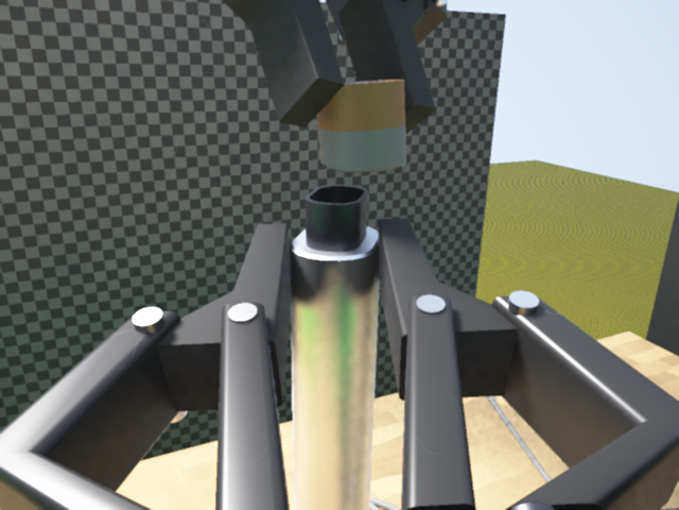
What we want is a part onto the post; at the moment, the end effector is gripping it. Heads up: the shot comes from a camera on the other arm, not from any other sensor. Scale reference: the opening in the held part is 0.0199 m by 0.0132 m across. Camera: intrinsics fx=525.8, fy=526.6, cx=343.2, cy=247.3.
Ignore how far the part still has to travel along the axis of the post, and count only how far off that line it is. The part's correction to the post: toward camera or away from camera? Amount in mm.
Toward camera, 5 mm.
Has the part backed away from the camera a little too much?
Yes
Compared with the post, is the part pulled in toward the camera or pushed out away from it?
Pushed out
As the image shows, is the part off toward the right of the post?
Yes
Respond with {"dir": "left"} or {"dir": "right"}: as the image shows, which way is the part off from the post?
{"dir": "right"}
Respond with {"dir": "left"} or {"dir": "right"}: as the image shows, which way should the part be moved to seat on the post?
{"dir": "left"}
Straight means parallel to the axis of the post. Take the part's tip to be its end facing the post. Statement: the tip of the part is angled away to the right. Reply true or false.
true
